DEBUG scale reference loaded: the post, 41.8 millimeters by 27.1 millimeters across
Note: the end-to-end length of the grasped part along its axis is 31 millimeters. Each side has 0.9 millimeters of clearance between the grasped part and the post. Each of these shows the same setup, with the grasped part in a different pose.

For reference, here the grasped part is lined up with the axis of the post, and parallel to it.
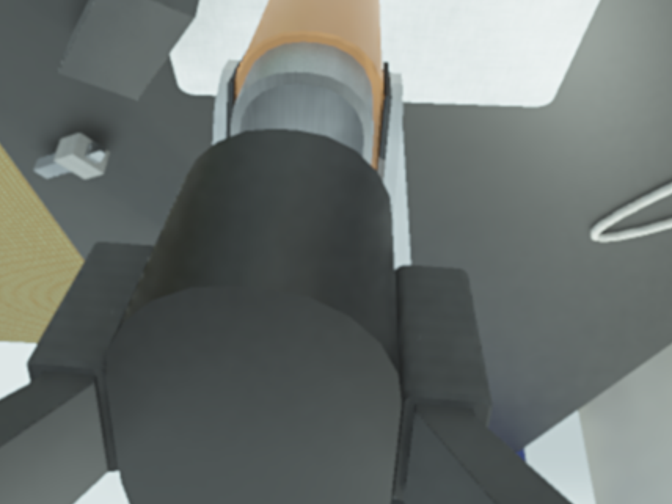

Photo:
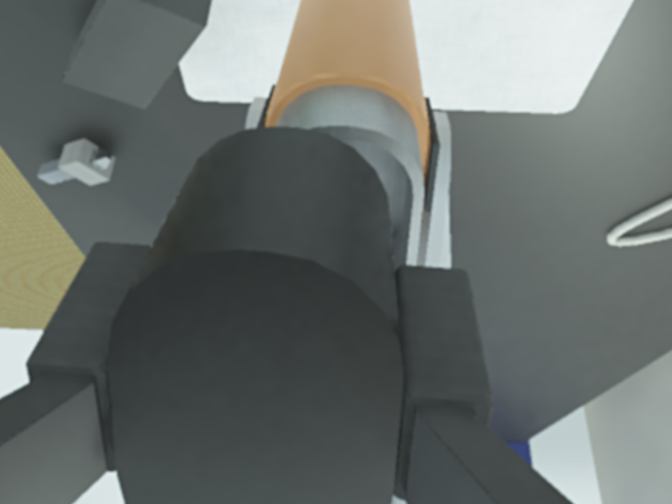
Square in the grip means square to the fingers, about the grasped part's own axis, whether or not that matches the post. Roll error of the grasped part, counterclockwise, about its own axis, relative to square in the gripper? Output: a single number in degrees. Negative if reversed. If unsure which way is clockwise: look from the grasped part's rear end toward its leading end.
0.0
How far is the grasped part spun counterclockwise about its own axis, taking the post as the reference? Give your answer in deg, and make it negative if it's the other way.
0.0
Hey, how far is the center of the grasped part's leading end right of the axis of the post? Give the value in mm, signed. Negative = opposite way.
-8.8
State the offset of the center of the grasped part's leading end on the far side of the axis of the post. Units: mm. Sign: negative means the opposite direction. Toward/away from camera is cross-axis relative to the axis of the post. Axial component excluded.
-0.1
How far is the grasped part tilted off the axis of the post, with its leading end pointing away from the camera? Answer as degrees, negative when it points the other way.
7.5
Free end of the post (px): (340, 228)

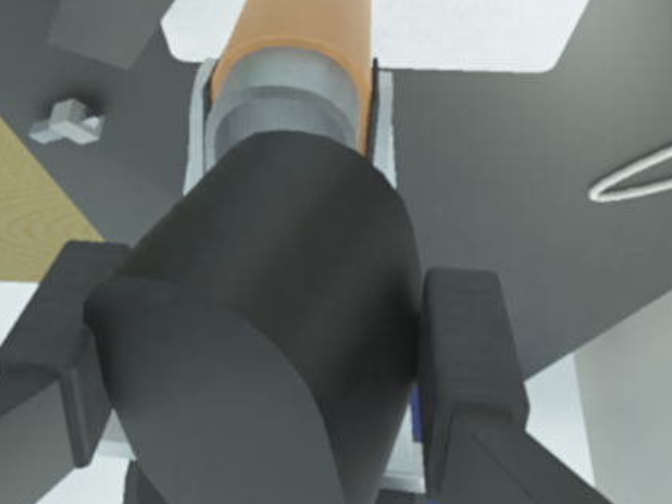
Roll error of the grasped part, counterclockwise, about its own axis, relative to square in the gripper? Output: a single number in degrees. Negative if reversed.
14.2
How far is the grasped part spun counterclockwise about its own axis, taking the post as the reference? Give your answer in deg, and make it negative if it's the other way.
14.4
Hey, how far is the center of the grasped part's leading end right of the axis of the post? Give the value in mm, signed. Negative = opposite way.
8.9
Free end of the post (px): (280, 183)

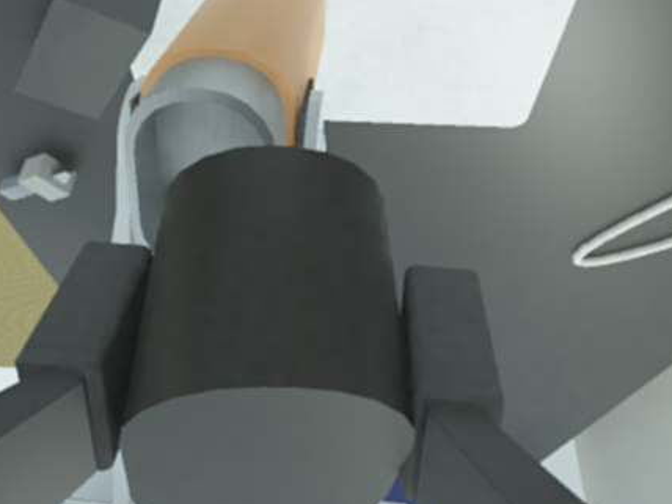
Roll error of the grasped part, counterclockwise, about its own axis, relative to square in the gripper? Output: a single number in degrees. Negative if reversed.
-6.1
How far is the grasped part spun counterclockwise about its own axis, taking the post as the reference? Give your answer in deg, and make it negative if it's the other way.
-5.1
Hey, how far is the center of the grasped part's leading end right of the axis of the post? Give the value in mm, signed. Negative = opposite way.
13.7
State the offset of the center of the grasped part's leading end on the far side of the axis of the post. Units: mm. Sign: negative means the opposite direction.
-5.1
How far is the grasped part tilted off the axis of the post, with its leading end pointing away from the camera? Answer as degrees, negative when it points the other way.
-15.8
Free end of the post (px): (201, 192)

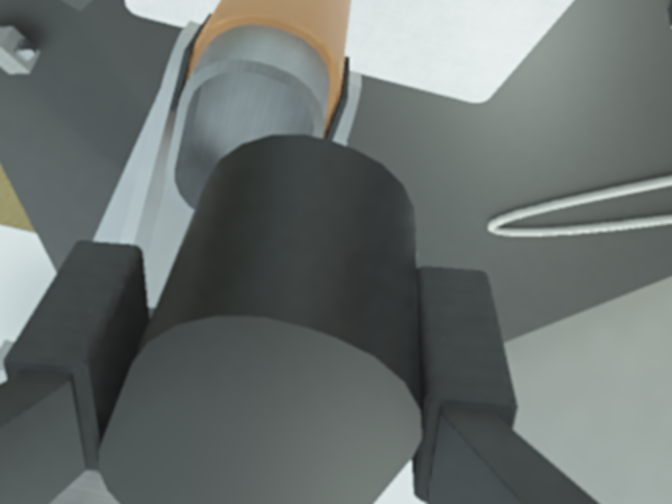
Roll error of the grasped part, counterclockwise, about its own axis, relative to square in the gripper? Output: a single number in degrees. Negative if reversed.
-19.7
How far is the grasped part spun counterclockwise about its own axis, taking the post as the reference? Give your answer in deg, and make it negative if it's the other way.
-5.7
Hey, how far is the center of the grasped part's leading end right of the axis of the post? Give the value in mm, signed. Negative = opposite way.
12.2
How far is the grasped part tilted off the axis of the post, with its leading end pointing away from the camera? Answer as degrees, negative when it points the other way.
-0.4
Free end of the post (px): (241, 154)

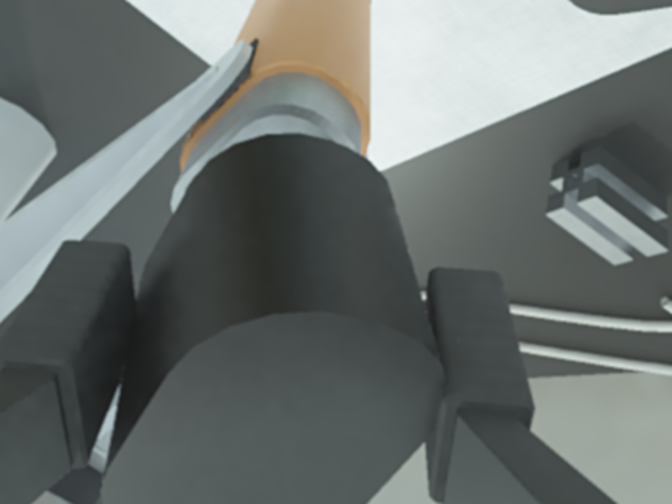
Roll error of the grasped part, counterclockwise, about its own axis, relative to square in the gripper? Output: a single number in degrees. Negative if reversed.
-27.2
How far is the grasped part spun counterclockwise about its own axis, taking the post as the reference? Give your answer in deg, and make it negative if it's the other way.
13.7
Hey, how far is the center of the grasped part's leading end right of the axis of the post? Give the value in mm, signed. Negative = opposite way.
2.9
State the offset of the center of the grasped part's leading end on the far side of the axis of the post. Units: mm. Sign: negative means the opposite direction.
-6.6
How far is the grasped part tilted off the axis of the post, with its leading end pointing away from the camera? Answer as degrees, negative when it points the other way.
-2.2
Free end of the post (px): (263, 190)

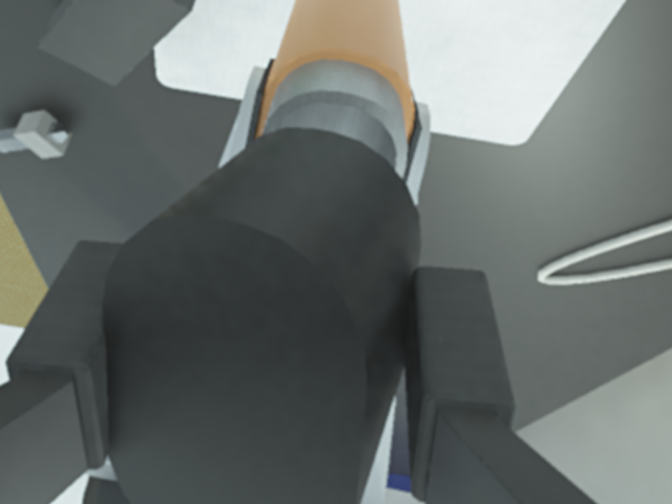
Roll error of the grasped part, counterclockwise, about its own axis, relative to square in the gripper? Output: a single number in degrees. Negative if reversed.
-1.3
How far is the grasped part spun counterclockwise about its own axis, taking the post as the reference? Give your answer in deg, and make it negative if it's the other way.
8.6
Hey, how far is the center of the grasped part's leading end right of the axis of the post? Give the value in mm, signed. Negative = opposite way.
-0.4
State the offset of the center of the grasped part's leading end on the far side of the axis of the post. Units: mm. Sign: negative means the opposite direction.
0.8
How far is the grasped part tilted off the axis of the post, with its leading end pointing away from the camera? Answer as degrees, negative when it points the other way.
8.7
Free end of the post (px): (324, 189)

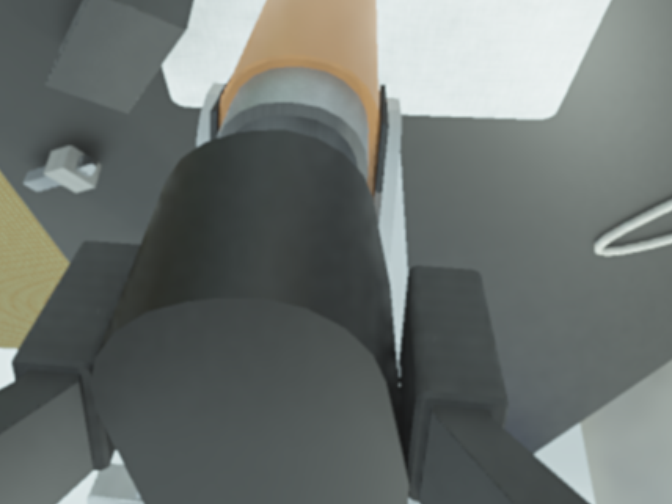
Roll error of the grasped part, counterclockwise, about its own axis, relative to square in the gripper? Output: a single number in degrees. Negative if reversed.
12.7
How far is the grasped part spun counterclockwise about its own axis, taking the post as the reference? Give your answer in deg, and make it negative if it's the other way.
12.7
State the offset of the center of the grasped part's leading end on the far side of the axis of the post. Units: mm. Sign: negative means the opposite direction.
-0.2
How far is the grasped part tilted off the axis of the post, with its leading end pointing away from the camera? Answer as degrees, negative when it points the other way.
-1.8
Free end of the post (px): (289, 205)
